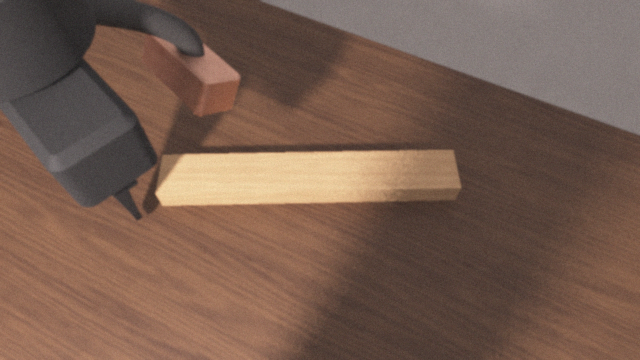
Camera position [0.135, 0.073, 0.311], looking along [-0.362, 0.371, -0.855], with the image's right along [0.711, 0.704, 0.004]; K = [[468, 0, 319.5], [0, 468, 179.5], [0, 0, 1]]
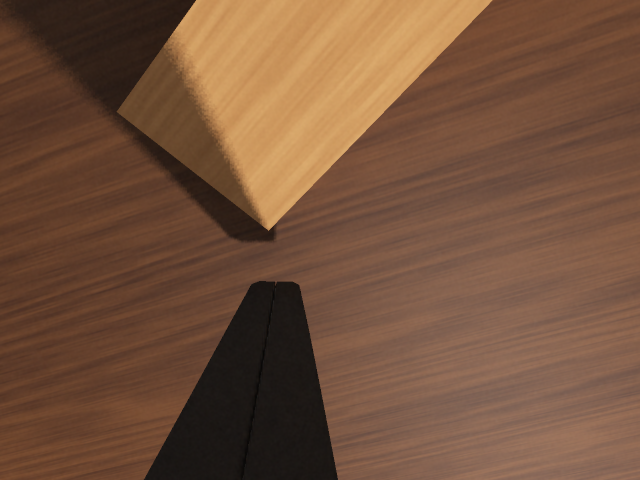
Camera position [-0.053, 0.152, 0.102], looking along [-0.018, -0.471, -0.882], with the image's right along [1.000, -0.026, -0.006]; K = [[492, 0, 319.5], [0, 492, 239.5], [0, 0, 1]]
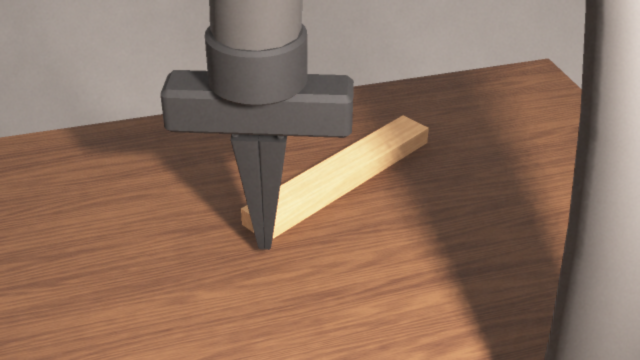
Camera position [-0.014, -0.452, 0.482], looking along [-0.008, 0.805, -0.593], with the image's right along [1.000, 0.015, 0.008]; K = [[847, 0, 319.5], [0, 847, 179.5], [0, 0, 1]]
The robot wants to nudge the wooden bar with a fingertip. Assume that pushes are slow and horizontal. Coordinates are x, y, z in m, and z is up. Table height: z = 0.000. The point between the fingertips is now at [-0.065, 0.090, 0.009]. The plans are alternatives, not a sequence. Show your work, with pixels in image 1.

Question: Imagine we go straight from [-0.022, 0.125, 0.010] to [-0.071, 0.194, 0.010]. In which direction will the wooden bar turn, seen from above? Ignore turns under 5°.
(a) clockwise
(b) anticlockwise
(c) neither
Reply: Center of mass: [309, 177]
Path: [212, 221] to [241, 128]
Looking along the push, its line passes 0.061 m left of the center of mass.
Pushing on the left turns it clockwise.
Answer: a

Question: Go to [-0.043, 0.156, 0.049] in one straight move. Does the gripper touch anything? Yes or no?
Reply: Path of the gripper's tip: [136, 215] to [218, 148]
Height above the table: 0.009 m to 0.049 m
Nothing is in the way.
Answer: No

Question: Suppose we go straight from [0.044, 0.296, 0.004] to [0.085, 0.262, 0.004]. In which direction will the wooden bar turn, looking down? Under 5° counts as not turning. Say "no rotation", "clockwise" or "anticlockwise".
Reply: Center of mass: [309, 177]
Path: [432, 141] to [448, 199]
Looking along the push, its line passes 0.102 m left of the center of mass.
Pushing on the left turns it clockwise.
Answer: clockwise

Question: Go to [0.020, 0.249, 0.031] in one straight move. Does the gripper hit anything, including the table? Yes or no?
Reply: Path of the gripper's tip: [136, 215] to [374, 138]
Height above the table: 0.009 m to 0.031 m
After 0.027 m, a finger hits the wooden bar at [168, 193].
Answer: Yes

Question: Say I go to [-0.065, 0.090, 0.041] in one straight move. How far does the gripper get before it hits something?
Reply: Path of the gripper's tip: [136, 215] to [120, 193]
Height above the table: 0.009 m to 0.041 m
Nothing is in the way.
Answer: All the way

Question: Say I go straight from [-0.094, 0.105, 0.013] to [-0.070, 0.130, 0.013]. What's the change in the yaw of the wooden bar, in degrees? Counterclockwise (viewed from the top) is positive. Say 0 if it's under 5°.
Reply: Center of mass: [309, 177]
Path: [130, 175] to [177, 175]
Looking along the push, its line passes 0.002 m left of the center of mass.
That leaves almost no lever to turn it.
Answer: 0

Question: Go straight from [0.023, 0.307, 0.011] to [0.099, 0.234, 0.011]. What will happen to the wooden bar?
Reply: Center of mass: [309, 177]
Path: [422, 114] to [443, 232]
Looking along the push, its line passes 0.094 m left of the center of mass.
Pushing on the left turns it clockwise.
Answer: It slides, and turns clockwise by about 25° (seen from above).

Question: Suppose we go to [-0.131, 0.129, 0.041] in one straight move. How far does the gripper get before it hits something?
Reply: Path of the gripper's tip: [136, 215] to [116, 106]
Height above the table: 0.009 m to 0.041 m
Nothing is in the way.
Answer: All the way
